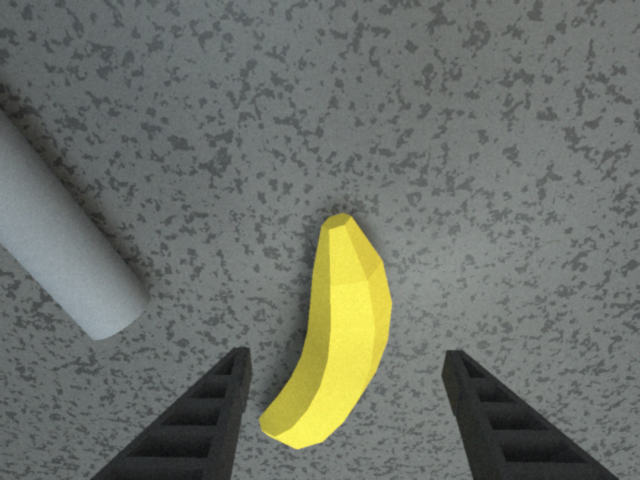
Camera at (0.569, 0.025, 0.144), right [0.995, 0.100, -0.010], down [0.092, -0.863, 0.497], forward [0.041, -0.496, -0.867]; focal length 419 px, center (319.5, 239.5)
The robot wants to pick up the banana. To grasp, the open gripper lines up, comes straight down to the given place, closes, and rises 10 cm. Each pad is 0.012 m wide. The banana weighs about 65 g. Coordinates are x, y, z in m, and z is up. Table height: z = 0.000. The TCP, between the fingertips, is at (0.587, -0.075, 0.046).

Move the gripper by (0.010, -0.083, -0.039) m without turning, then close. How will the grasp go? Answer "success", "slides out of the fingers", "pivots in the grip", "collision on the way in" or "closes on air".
collision on the way in

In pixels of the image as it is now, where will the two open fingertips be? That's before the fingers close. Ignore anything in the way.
(279, 423) and (402, 425)
